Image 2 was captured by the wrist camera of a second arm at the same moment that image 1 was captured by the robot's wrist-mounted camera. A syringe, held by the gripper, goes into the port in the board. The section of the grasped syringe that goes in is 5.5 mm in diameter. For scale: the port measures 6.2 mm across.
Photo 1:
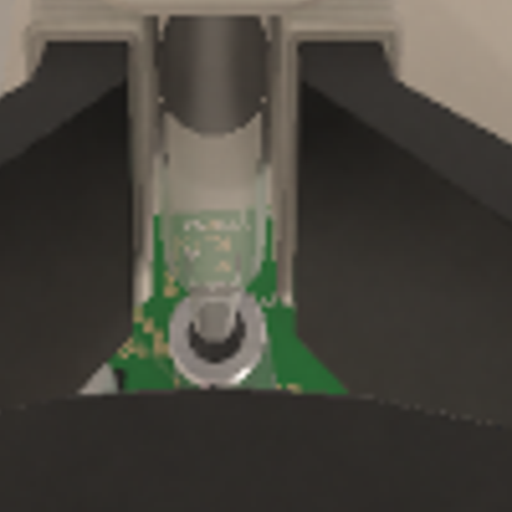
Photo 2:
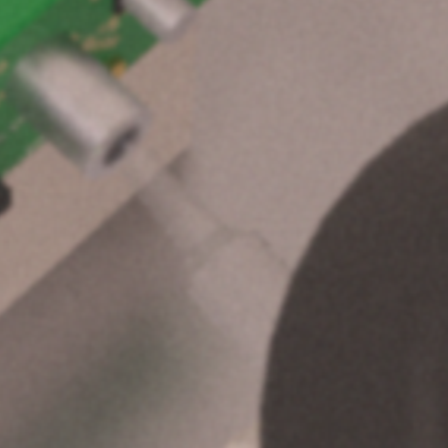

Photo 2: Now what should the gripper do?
Swing the syringe's rear end 6 degrees toward the top of the picture and 2 degrees to the far side, pivoting on its tip. Then slide it straight in.

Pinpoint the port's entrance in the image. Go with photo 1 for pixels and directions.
(216, 331)

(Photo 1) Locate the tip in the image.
(213, 318)

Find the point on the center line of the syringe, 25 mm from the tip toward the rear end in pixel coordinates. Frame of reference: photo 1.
(213, 195)

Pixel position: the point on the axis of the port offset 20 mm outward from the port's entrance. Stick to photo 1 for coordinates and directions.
(193, 237)

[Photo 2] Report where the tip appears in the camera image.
(136, 161)

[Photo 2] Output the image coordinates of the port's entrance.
(121, 146)

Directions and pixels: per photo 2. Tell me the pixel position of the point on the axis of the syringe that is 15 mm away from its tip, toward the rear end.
(221, 258)

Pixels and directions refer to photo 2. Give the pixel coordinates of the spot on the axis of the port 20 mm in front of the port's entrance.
(249, 263)

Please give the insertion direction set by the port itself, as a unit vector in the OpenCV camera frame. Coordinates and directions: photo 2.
[-0.69, -0.66, 0.28]

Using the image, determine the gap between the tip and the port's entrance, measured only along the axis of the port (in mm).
2.5 mm

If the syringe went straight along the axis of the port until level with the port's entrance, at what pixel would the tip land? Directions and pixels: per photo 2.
(121, 147)

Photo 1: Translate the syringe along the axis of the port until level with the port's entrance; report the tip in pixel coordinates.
(216, 329)

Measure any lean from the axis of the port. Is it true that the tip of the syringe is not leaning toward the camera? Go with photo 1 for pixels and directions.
Yes
